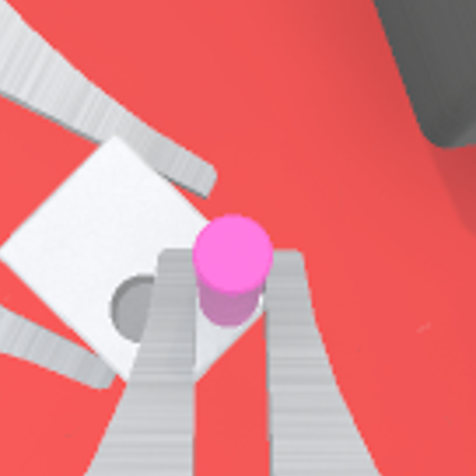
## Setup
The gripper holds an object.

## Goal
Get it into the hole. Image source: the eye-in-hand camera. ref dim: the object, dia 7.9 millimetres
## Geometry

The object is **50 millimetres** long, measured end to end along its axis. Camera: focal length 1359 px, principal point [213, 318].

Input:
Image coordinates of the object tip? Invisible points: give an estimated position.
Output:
[228, 298]
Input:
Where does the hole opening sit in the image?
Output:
[144, 309]
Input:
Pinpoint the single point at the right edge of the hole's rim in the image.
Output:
[179, 309]
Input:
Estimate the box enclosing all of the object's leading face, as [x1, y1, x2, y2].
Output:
[202, 272, 254, 324]
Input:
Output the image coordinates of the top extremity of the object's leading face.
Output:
[228, 272]
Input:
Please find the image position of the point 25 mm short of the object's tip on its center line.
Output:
[230, 280]
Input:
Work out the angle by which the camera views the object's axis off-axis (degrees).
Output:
5
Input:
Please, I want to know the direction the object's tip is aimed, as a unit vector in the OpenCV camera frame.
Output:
[0.00, 0.07, 1.00]
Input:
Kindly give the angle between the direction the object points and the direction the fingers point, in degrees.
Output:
48
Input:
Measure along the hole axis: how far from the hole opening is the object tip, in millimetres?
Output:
Unclear when looking along the axis: probably 0 to 5 mm. A side view would help.
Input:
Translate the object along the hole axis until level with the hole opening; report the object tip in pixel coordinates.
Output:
[228, 298]
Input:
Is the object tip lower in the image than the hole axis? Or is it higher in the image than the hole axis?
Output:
higher
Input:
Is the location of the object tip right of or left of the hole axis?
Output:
right
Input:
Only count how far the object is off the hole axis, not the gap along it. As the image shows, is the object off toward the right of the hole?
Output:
Yes
